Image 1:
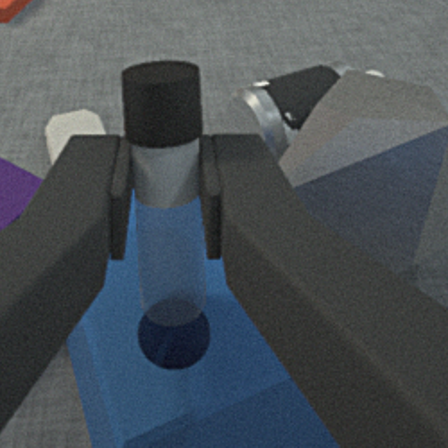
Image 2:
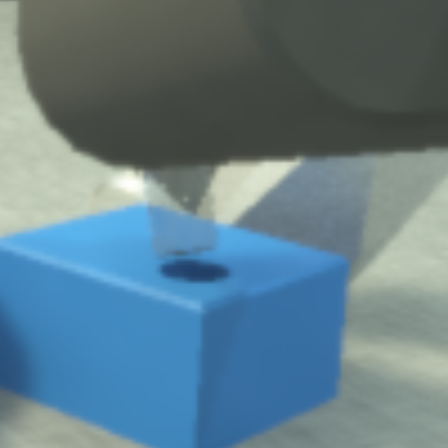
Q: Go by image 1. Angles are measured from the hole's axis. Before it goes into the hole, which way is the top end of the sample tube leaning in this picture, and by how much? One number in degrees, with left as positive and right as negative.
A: 4°

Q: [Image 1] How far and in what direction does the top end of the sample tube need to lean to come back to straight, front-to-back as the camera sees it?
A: 16° toward the camera

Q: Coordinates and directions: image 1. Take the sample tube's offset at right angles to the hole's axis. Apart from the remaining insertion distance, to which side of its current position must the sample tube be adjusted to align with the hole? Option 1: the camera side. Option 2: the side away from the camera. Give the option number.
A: 1

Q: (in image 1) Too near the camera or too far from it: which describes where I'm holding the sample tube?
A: Too far from it.
